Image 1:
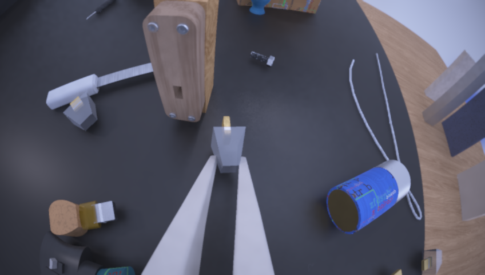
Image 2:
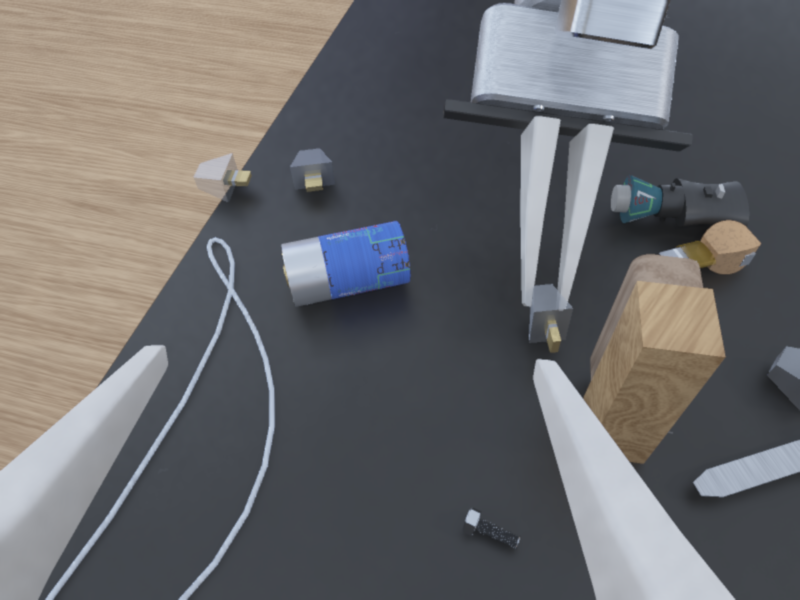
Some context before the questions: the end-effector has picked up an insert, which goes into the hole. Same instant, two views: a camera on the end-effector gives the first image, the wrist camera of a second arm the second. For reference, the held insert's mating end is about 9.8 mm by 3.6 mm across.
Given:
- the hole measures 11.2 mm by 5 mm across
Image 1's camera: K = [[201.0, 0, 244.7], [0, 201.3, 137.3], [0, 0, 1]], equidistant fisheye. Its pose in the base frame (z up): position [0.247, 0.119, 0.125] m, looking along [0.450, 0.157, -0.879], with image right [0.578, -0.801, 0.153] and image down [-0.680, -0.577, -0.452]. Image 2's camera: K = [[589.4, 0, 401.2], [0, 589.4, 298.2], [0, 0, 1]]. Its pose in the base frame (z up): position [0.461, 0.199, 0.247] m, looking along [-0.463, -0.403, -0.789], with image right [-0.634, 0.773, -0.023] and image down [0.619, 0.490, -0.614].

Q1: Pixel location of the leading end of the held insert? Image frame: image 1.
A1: [225, 120]

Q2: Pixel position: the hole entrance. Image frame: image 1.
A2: [178, 92]

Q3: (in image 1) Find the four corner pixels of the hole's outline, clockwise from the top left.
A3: [172, 85], [181, 86], [183, 99], [175, 98]

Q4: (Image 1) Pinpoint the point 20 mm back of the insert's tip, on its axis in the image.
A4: [227, 149]

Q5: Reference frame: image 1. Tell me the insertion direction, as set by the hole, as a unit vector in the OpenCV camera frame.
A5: [0.11, -0.88, 0.47]

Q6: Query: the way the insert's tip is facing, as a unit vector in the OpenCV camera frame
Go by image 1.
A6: [-0.12, -0.90, 0.43]

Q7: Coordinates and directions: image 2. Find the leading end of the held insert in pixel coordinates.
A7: [555, 346]

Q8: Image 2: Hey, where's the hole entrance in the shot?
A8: [631, 331]

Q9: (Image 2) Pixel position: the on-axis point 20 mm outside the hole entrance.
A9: [628, 295]

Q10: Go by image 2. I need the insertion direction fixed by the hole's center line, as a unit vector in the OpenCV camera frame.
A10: [-0.17, 0.78, -0.60]

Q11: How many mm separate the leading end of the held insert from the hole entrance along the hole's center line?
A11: 0.7 mm

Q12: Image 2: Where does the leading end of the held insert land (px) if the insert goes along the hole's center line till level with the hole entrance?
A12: [555, 348]

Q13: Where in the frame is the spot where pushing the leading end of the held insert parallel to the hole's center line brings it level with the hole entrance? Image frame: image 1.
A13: [225, 119]

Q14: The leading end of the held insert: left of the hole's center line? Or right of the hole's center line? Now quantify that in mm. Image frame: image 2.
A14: Left, 32.3 mm

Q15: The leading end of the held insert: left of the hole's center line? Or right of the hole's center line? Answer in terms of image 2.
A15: Left

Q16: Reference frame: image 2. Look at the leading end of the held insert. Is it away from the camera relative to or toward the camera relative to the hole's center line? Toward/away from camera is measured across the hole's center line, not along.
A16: Away

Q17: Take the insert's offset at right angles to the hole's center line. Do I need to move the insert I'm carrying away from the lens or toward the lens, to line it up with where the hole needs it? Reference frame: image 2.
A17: I need to move it toward the lens.

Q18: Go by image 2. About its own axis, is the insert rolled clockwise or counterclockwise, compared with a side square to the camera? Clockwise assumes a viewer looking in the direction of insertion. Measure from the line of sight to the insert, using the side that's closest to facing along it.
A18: Counterclockwise

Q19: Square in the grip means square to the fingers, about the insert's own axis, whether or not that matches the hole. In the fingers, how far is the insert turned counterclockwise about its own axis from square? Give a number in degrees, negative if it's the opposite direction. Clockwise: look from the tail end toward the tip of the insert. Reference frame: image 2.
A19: -10

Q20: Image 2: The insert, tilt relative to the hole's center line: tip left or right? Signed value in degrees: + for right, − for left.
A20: 13

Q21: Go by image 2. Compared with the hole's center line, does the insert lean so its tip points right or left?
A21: Right
